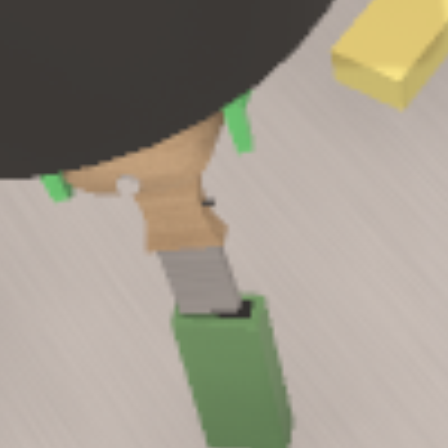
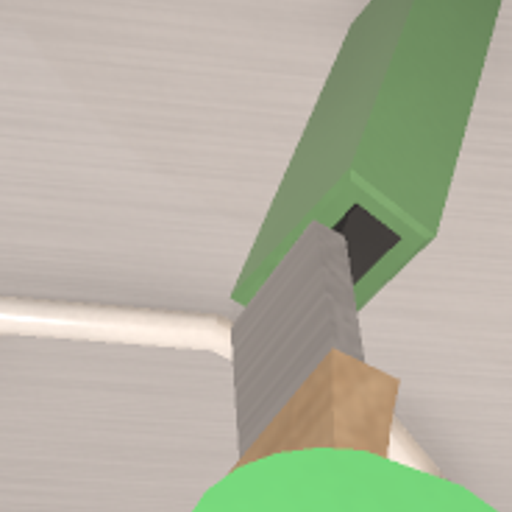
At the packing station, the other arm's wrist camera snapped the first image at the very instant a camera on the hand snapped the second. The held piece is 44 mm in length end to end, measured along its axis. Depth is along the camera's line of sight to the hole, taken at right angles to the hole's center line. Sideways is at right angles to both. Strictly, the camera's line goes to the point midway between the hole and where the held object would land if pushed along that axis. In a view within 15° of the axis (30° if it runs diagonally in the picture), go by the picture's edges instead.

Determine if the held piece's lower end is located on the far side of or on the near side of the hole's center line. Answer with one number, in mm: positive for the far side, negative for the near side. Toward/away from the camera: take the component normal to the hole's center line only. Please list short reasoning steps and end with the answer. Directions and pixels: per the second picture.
The second picture: tip at (286,279), hole at (329,271)
The first picture: tip at (211,308), hole at (217,307)
Let g be the gap along the axis, d the offset away from the second picture's camera, and s the offset to the right in the second picture
s ≈ -2.1 mm
In the second picture it looks 1.6 mm out along the axis: 0.63 g + 0.77 d + 0.02 s = 1.6
In the first picture it looks -0.9 mm across the axis (right is positive): 0.99 d + 0.13 s = -0.9
Solving: g = 3.4 mm, d = -0.6 mm
=> -0.6

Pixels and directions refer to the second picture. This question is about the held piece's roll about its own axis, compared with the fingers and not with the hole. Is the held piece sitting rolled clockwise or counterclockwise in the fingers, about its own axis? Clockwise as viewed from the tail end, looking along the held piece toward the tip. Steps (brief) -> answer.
Across its tip, its midline runs from (272,272) to (300,286)
Square in the fingers, that would run from (270,276) to (302,283)
So it's rolled about 18° clockwise
=> Clockwise

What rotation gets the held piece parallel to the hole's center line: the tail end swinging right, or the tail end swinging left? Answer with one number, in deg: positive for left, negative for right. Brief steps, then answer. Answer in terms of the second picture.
Tip at (286,279)
10 mm back along its center line: (298,388)
If it were straight, that would be at (243,386)
The difference has a component of 51.7 px right
At about 19.62 px/mm, that's 51.7 / 19.62 = 2.6 mm
Its tail end leans asin(2.6 / 10) = 15° that way, so its tip points left
=> +15
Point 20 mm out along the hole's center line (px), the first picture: (197,234)
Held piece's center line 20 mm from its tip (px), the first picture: (176,211)
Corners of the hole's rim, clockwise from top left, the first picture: (185,297), (253,300), (250,318), (181,314)
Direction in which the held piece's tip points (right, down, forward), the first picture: [0.22, 0.86, 0.47]
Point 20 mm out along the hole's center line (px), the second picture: (249,490)
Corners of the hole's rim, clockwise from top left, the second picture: (356,202), (402,237), (305,333), (260,302)
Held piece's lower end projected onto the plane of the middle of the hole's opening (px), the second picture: (298,248)
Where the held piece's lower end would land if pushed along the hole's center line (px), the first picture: (214,319)

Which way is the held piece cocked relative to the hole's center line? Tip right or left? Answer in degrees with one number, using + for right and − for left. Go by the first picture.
+4

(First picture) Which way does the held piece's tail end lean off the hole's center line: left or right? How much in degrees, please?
4° left
